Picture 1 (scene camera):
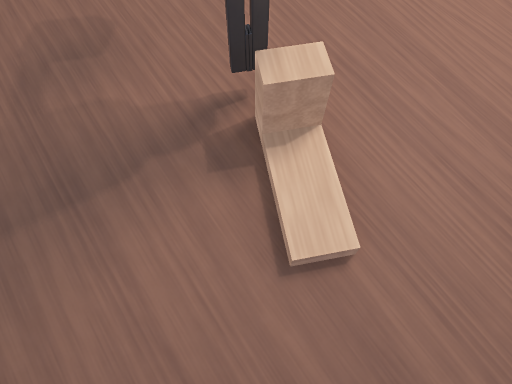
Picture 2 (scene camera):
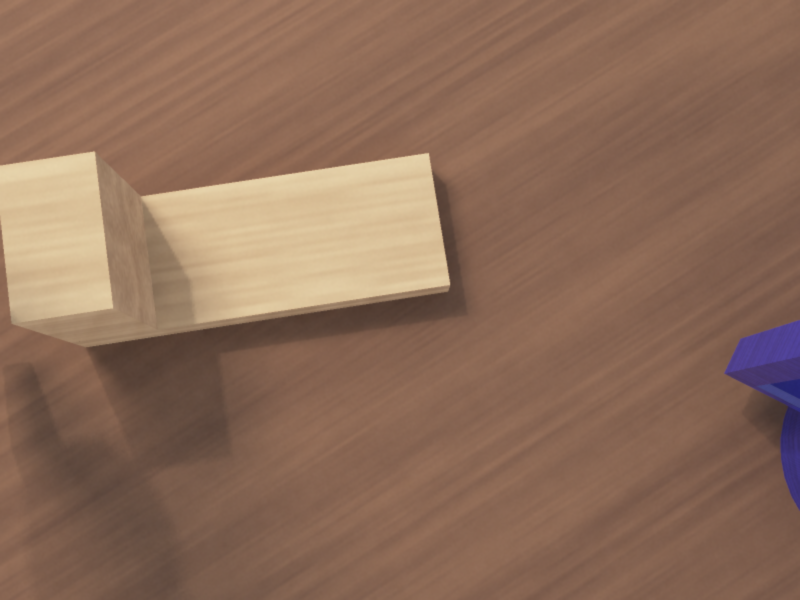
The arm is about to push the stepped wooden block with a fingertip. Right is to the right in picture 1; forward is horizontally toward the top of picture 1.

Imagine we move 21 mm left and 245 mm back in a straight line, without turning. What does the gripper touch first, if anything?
The stepped wooden block
